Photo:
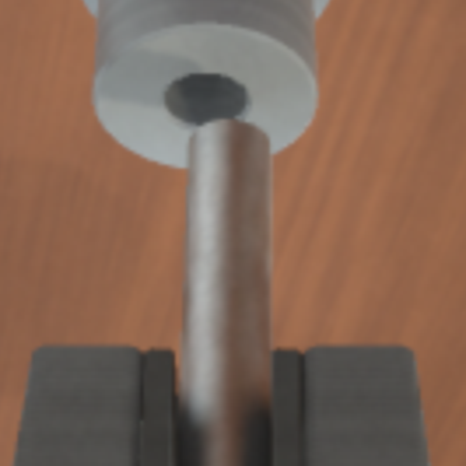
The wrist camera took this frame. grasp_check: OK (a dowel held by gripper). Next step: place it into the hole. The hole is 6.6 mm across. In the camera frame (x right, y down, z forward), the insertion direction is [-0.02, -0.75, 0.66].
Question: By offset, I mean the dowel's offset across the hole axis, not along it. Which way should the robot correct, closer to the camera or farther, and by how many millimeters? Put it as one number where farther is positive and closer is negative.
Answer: +1.4 mm
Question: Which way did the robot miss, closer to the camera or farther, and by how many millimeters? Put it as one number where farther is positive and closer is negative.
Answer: -1.4 mm
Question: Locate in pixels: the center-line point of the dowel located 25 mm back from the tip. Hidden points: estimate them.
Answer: (224, 429)
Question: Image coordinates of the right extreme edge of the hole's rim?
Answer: (247, 103)
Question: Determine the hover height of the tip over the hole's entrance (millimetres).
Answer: 5.5 mm
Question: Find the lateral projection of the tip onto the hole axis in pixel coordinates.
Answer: (205, 157)
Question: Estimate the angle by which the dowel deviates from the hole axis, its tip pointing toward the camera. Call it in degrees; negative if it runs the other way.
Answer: -1
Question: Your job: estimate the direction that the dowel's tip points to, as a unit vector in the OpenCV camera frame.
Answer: [0.00, -0.74, 0.67]
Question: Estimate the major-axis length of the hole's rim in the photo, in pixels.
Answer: 83 px
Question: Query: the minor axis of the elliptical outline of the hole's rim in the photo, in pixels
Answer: 53 px
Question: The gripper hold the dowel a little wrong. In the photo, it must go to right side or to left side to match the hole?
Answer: Left side
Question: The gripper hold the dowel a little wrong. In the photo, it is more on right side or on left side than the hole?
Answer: Right side
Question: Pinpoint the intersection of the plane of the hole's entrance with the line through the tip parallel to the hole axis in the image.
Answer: (229, 91)
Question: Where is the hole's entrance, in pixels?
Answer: (205, 103)
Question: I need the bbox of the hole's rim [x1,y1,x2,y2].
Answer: [164, 75, 246, 129]
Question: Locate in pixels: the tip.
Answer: (229, 146)
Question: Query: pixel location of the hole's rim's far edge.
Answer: (205, 129)
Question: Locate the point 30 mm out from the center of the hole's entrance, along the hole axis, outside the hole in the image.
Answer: (203, 436)
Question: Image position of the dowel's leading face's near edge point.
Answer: (229, 119)
